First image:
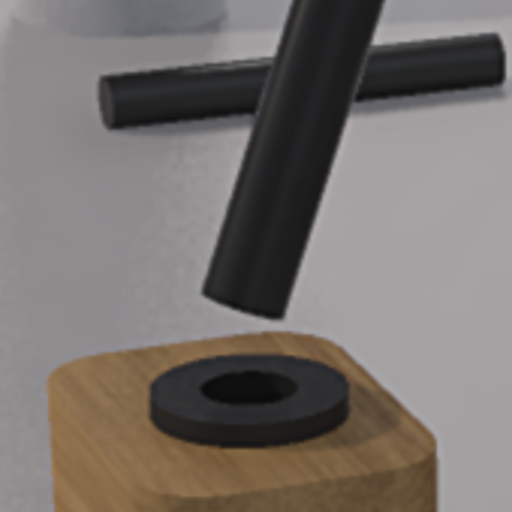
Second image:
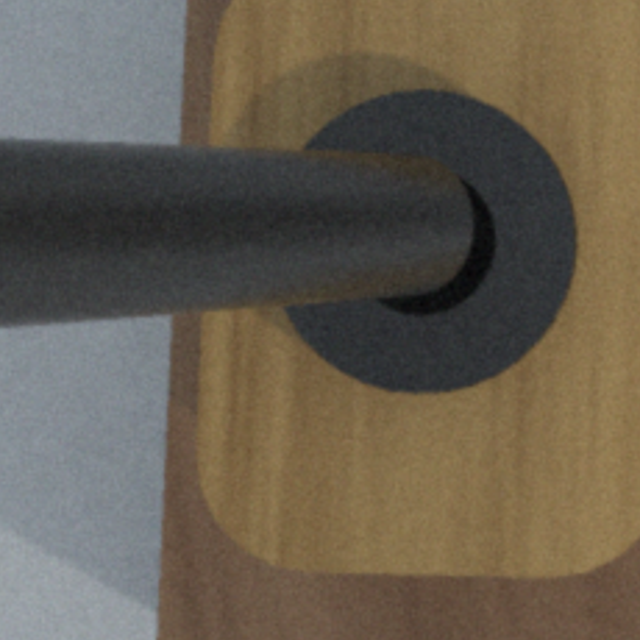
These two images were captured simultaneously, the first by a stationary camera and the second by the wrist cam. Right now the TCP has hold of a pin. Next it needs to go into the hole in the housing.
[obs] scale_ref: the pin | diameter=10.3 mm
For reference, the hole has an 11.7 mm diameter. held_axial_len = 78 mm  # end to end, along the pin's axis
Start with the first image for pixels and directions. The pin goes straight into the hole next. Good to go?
Not yet. Swing the pin's tail end 19° left and 11° closer to the camera, pivoting on its tip. Shift the pin 1 mm farther from the camera. Then push it straight in.

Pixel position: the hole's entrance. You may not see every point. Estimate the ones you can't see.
(249, 388)

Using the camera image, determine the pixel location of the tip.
(242, 306)

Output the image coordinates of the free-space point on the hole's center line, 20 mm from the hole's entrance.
(243, 227)

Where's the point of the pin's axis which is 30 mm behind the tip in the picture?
(319, 61)

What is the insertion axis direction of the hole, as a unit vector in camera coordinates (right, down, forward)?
[0.00, 0.90, 0.43]

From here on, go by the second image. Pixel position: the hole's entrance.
(421, 240)

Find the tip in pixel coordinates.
(410, 224)

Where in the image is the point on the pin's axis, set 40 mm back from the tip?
(39, 232)

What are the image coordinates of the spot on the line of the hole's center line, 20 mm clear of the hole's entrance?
(378, 227)

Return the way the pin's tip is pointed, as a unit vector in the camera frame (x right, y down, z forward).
[0.37, 0.02, 0.93]

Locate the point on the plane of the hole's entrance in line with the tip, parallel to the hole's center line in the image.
(431, 231)

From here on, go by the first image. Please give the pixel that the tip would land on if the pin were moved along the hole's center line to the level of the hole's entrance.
(245, 390)

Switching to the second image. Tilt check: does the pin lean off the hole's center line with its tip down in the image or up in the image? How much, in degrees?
Up, 4°

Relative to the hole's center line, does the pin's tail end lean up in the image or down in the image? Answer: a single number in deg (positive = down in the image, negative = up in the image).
4
